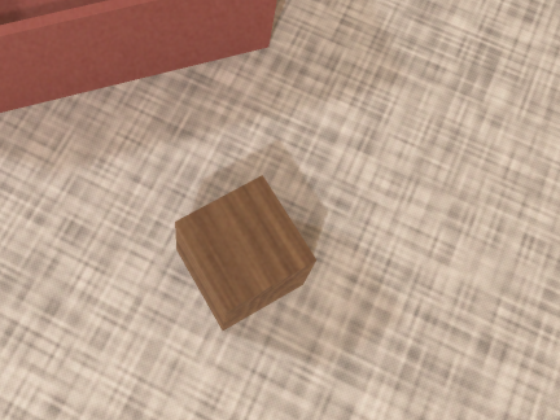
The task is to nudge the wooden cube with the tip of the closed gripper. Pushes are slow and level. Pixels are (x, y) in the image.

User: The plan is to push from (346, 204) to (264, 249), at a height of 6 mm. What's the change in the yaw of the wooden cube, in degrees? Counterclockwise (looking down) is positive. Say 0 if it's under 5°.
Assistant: 0
